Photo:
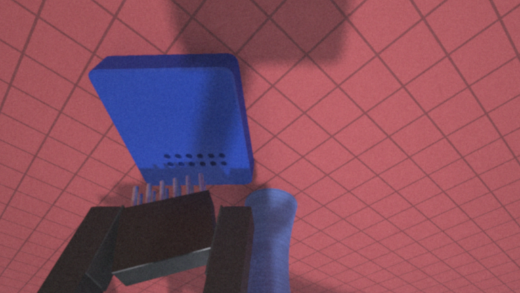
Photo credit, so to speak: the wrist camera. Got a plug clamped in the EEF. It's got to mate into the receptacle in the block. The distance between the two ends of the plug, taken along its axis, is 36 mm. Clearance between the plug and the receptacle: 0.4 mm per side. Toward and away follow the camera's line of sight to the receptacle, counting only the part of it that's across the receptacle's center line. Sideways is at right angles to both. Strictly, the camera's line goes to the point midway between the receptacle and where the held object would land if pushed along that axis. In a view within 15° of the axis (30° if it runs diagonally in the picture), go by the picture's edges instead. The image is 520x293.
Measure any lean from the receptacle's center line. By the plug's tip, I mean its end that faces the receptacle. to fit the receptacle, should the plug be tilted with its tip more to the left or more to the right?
right

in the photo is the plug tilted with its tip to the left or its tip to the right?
left

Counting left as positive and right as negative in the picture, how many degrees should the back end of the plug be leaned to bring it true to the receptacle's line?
16°

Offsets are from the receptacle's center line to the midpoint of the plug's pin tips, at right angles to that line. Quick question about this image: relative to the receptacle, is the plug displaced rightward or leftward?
It's displaced leftward.
